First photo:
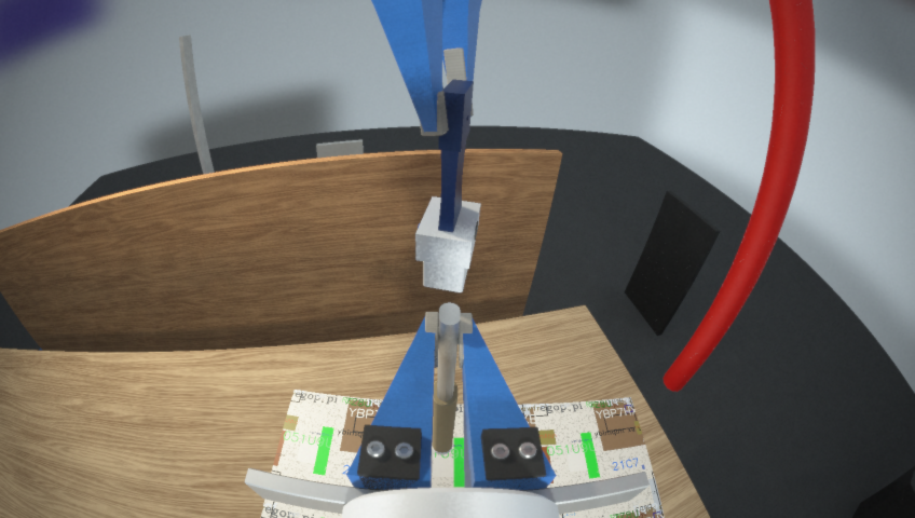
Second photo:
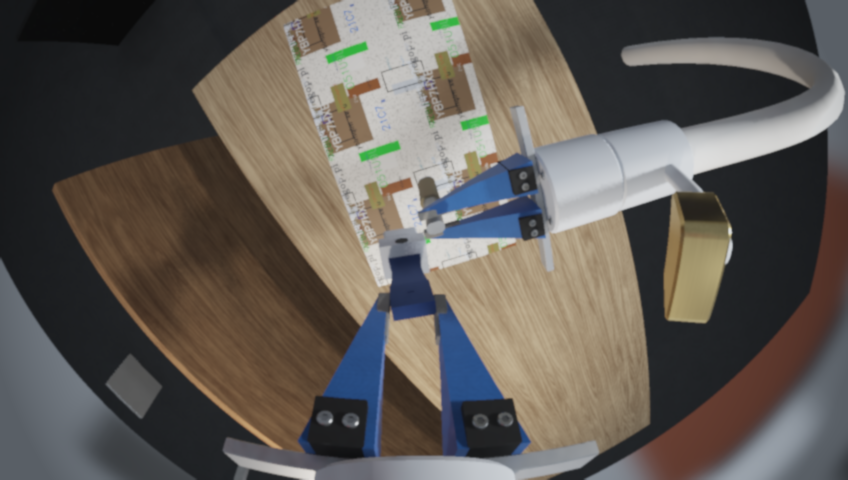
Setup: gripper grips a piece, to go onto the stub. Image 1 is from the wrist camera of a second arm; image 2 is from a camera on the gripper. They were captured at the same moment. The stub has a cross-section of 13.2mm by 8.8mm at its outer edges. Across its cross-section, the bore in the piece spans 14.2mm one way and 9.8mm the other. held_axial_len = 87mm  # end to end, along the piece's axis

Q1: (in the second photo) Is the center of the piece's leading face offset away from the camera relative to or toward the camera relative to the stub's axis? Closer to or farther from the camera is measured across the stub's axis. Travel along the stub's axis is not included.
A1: away
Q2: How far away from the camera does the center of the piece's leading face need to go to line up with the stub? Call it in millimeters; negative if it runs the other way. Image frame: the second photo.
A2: -7
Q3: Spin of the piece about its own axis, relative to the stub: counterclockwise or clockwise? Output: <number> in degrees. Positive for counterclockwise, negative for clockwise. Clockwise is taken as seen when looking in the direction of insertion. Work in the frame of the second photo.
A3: -11
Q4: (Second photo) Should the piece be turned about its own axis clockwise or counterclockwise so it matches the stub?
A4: counterclockwise
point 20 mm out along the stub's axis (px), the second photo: (438,239)
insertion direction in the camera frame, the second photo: [-0.04, -0.40, 0.92]
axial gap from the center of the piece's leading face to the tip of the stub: 1 mm
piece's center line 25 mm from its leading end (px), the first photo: (449,230)
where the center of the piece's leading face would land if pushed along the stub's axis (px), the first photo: (447,275)
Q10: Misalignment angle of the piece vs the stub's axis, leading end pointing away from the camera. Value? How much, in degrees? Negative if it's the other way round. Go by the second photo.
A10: 1
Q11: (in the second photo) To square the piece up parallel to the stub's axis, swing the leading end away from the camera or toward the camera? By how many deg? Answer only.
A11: 1° toward
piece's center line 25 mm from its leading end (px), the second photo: (403,255)
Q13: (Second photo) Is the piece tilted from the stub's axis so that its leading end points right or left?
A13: left
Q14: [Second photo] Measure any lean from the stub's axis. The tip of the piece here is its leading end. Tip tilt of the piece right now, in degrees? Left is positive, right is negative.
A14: +5°
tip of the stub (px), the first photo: (449,313)
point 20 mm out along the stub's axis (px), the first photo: (452,276)
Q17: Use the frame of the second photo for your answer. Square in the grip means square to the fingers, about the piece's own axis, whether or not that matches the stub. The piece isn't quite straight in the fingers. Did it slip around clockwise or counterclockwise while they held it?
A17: It slipped around counterclockwise, 10 degrees.
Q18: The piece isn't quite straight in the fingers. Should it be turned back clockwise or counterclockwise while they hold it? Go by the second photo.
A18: It should be turned back clockwise, 10 degrees.
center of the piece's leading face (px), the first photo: (447,273)
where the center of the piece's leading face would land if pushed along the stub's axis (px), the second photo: (401,240)
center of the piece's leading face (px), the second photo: (401,240)
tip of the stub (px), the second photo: (435,227)
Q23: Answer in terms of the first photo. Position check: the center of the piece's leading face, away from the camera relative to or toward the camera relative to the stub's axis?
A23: away
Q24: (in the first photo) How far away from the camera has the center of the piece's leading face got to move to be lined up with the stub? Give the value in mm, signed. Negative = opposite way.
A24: -26
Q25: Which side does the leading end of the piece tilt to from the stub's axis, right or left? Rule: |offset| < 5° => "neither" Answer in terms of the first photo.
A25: neither
